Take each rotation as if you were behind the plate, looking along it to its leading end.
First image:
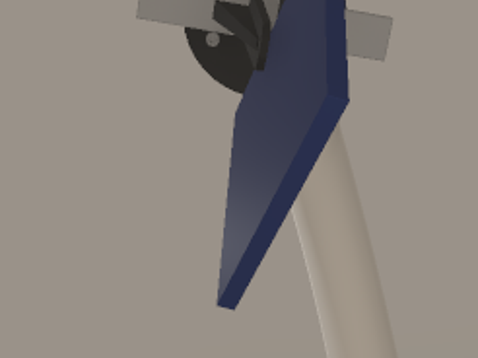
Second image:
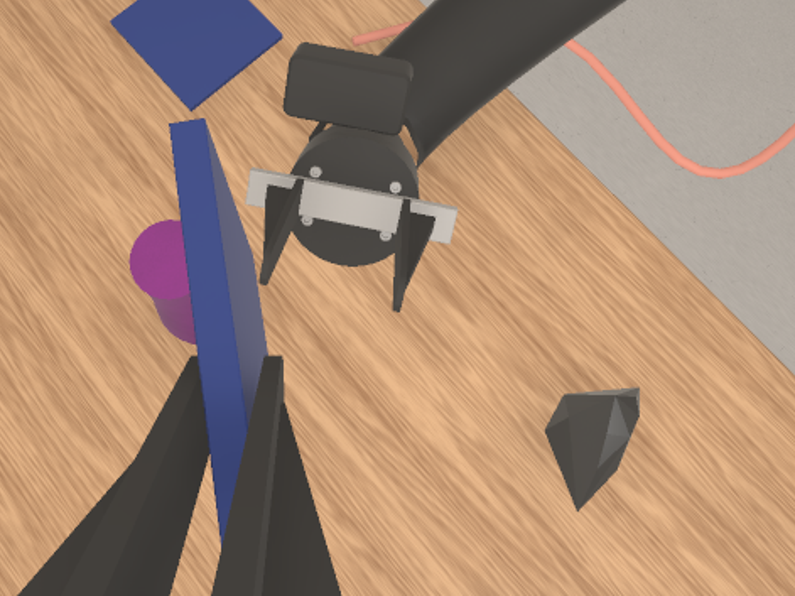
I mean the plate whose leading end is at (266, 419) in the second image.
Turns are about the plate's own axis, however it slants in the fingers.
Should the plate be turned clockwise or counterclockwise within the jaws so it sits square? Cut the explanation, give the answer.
clockwise
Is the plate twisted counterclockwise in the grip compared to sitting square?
yes
